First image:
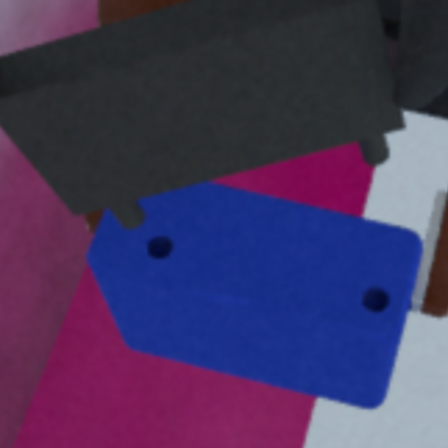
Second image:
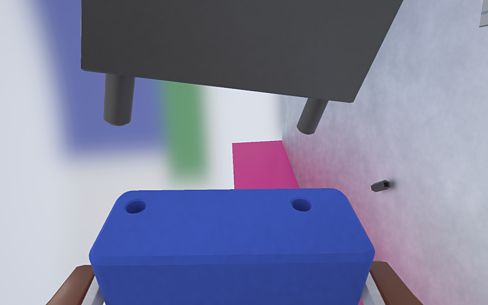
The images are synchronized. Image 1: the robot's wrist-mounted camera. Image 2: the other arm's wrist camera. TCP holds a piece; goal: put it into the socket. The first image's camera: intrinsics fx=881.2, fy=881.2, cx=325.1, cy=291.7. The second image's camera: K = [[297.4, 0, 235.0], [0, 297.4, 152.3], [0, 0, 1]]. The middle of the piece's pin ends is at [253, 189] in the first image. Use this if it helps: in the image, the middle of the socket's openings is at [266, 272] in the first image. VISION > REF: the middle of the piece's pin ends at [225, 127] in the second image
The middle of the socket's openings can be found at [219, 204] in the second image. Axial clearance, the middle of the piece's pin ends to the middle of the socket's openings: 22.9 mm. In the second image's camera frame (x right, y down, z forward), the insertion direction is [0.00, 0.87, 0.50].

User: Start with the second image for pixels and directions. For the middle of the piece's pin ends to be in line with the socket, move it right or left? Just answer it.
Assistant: Left

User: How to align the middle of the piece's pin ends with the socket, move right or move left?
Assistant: Left

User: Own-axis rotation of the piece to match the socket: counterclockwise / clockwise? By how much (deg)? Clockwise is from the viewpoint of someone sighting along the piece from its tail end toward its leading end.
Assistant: Clockwise, 23 deg

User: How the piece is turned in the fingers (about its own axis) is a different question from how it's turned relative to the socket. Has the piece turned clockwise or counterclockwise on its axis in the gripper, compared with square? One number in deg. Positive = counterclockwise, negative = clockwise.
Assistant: 8

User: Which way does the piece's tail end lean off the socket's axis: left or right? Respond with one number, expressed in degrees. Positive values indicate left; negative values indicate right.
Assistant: -15

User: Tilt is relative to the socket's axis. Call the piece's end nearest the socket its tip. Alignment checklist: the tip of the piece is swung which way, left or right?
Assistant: left

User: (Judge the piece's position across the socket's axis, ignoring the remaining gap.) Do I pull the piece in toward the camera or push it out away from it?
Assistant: Push it out away from the camera, 3 mm.

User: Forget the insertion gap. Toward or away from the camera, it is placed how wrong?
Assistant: Too much toward the camera
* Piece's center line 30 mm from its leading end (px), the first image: [187, 59]
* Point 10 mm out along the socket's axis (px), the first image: [264, 245]
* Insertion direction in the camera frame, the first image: [-0.03, 0.44, 0.90]
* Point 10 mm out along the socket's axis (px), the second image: [217, 171]
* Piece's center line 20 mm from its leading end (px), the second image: [254, 25]
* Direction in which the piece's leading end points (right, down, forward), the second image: [-0.26, 0.84, 0.48]
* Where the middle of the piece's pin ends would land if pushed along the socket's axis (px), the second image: [227, 212]
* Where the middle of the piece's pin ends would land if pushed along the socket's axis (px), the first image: [259, 256]

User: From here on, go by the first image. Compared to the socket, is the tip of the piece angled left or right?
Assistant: Right.

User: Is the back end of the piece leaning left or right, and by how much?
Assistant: Left, 14°
